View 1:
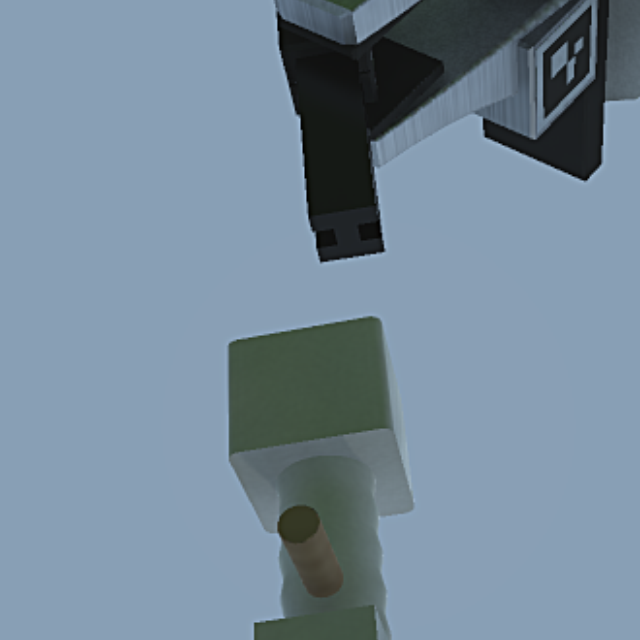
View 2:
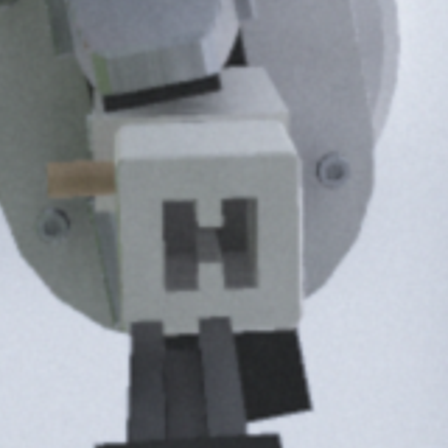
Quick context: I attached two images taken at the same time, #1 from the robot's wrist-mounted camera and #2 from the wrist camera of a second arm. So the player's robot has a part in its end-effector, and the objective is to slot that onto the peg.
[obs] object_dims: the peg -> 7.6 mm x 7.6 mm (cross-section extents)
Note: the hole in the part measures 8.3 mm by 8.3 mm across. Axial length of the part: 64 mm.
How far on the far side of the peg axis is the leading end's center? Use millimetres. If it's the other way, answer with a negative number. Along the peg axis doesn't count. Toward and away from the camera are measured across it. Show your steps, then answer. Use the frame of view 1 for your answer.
View 1: leading end at (318, 373), peg at (347, 234)
View 2: leading end at (210, 244), peg at (183, 366)
Let g be the gap along the axis, d the offset away from view 1's camera, and s the offset to the right in view 1
s ≈ -4.6 mm
In view 1 it looks 14.3 mm out along the axis: 0.72 g + 0.69 d + 0.02 s = 14.3
In view 2 it looks 3.0 mm across the axis (right is positive): 0.99 d + 0.11 s = 3.0
Solving: g = 16.6 mm, d = 3.5 mm
Answer: +3.5
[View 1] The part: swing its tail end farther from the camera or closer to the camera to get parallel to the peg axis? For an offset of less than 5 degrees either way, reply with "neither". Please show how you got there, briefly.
If it were straight, the part would be seen about 53° from end-on
It's seen about 52° from end-on
Its tail end leans 53 - 52 = 1° closer to the camera, so its leading end points farther from the camera
Answer: neither
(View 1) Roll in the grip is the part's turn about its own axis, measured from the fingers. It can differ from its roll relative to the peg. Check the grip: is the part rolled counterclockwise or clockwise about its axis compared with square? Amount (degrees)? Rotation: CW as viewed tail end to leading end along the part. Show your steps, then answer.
Across its leading end, its midline runs from (245, 385) to (391, 360)
Square in the fingers, that would run from (243, 378) to (392, 368)
So it's rolled about 10° counterclockwise
Answer: counterclockwise, 10 degrees
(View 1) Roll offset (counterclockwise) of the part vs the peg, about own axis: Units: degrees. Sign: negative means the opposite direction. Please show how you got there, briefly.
Across its leading end, its midline runs from (245, 385) to (391, 360)
Matched to the peg, that would run from (244, 384) to (392, 361)
So it's rolled about 1° counterclockwise
Answer: +1
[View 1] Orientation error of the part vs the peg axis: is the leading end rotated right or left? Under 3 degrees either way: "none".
none
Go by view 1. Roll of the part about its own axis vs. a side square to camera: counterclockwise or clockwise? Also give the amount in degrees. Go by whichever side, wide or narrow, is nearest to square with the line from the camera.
counterclockwise, 9 degrees
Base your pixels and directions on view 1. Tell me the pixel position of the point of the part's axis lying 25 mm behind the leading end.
(332, 581)
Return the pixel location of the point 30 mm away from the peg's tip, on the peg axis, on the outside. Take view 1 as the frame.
(371, 457)
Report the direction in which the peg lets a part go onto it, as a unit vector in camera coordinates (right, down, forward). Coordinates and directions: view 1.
[-0.09, -0.83, 0.55]
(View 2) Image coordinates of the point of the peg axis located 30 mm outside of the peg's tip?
(177, 259)
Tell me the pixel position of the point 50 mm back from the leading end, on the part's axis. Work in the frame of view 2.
(185, 131)
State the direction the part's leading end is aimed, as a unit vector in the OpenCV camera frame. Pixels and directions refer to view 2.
[0.07, 0.19, -0.98]
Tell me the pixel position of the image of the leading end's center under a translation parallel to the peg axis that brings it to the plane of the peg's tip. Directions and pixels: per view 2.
(218, 302)
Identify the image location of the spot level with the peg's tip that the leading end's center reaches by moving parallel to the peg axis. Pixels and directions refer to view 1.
(309, 259)
